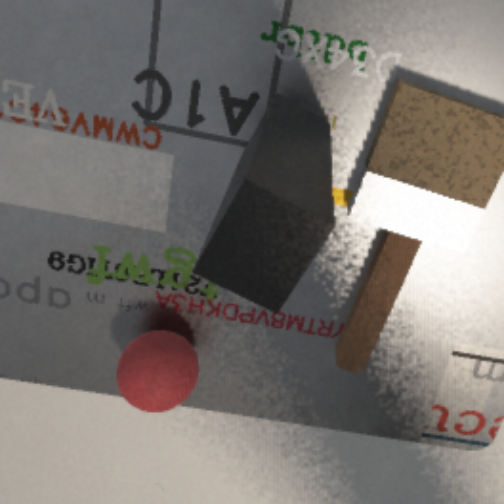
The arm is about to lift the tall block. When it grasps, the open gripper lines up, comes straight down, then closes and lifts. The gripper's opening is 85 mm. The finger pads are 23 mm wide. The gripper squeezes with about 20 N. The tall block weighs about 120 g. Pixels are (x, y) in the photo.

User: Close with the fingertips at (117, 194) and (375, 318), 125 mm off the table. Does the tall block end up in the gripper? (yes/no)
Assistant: no
